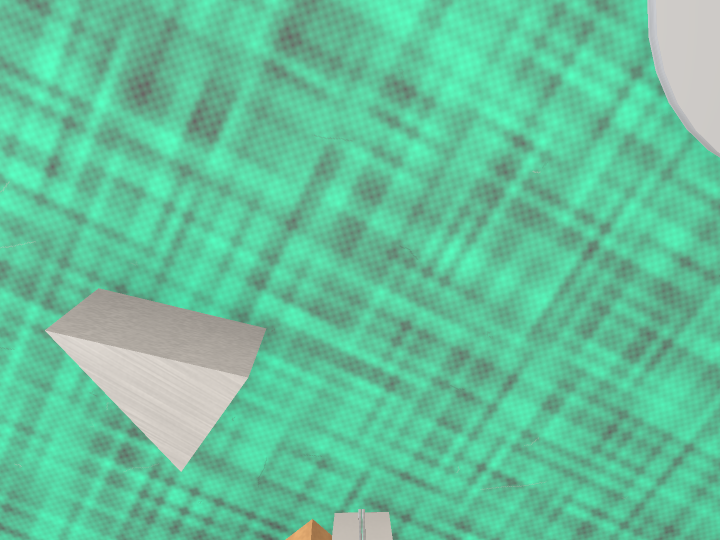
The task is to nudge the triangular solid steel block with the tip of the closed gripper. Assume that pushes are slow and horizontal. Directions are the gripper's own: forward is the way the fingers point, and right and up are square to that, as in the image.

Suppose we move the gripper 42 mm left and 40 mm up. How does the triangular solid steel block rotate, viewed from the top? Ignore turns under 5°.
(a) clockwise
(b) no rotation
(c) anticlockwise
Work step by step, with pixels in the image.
The push goes from [362, 527] to [192, 400].
In the image, it goes mostly left.
The center of mass is at [177, 367]. Projected to the push's height, it's at [168, 381].
The push's line passes through the center of mass.
Pushing left, through the center of mass, slides it with almost no turn.
Answer: b
